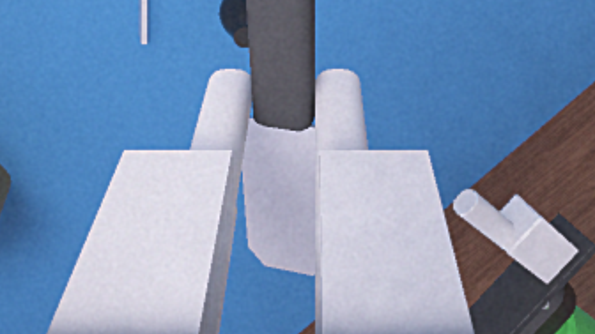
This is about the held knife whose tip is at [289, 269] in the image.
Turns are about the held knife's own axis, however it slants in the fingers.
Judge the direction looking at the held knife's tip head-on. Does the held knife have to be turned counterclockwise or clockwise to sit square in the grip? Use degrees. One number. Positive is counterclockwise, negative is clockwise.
-13
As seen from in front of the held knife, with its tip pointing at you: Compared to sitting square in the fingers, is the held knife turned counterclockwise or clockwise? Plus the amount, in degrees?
counterclockwise, 13°
